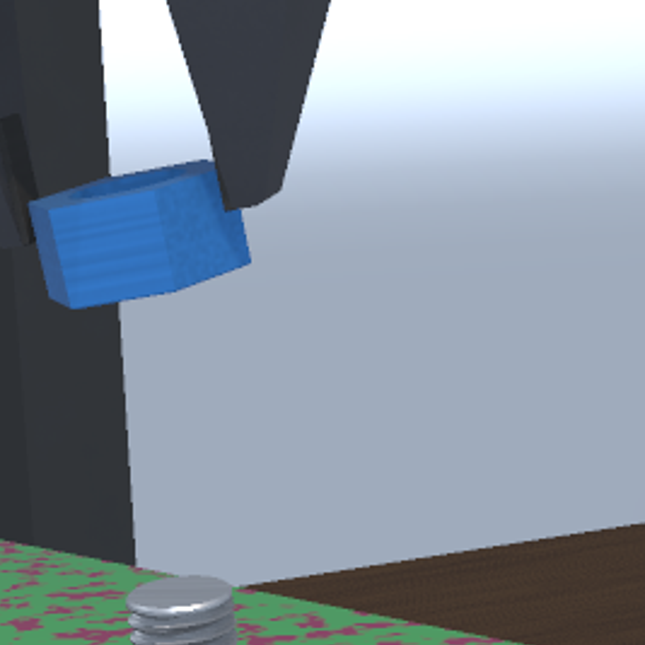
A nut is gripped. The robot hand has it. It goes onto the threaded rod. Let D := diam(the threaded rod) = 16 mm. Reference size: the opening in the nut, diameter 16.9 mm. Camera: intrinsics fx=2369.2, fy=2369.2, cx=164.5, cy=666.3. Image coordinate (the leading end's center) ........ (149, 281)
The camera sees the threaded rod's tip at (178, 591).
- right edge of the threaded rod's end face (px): (228, 586)
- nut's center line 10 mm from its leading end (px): (133, 210)
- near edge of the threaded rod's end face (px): (180, 607)
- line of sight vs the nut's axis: 81.7°
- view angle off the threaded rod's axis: 72.0°
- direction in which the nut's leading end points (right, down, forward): [0.21, 0.93, 0.30]
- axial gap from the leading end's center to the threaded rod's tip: 44.7 mm
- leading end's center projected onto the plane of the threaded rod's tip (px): (183, 589)
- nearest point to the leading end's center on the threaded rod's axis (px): (144, 283)

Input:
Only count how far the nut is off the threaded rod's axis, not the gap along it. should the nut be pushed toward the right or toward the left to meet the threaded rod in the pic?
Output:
toward the left

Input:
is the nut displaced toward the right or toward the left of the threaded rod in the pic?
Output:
toward the right

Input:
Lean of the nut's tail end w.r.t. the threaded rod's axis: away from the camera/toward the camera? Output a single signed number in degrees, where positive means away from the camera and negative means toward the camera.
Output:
2.3

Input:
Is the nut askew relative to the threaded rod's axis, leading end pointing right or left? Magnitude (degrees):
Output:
right, 6.1°

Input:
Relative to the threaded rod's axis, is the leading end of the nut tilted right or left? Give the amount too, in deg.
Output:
right, 6.1°
